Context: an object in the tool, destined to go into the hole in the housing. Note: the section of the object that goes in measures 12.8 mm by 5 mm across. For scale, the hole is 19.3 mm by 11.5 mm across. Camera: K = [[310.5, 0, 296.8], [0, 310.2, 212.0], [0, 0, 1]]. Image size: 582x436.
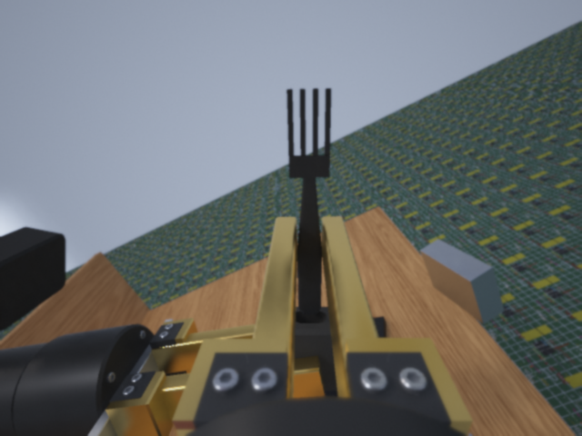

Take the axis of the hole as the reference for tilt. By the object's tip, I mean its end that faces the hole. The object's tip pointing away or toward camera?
away

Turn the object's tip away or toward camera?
toward
